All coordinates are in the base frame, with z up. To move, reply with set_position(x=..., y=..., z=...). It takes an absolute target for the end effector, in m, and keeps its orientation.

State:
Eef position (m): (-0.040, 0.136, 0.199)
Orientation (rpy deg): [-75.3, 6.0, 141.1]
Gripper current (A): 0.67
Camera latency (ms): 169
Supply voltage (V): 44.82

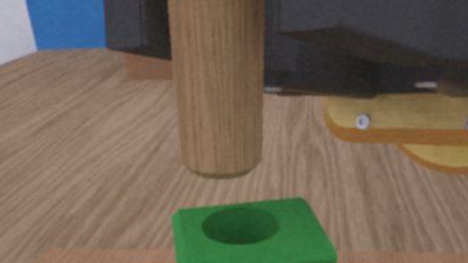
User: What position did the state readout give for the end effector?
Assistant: (-0.040, 0.136, 0.199)
